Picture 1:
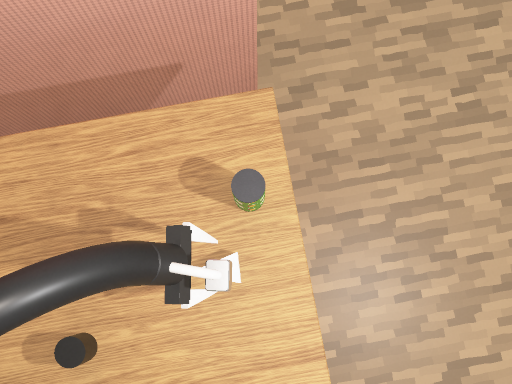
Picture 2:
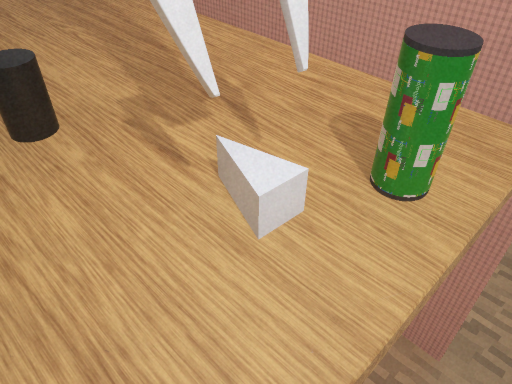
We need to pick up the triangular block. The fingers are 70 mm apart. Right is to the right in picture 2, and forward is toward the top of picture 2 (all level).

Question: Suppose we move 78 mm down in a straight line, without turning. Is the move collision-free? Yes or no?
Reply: Yes
